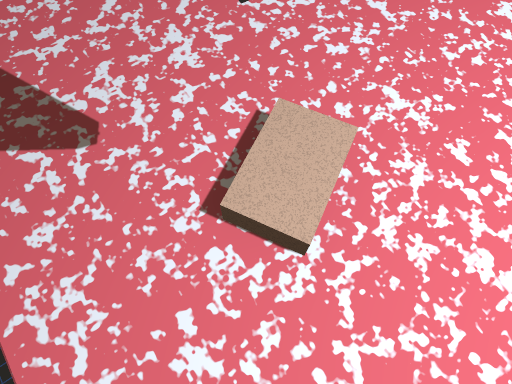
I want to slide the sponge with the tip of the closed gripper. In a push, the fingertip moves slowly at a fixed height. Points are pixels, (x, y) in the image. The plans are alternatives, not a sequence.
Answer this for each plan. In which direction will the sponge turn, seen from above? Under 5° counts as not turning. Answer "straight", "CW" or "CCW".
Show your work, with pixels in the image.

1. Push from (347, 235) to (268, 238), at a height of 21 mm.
Center of mass: (291, 173)
Looking along the push, its line passes 51 mm left of the center of mass.
Pushing on the left turns it clockwise.
Answer: CW

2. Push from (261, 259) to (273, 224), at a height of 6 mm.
Center of mass: (291, 173)
The line of the push goes through the center of mass.
That leaves almost no lever to turn it.
Answer: straight

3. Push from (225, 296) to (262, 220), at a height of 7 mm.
Center of mass: (291, 173)
Looking along the push, its line passes 4 mm left of the center of mass.
That leaves almost no lever to turn it.
Answer: straight
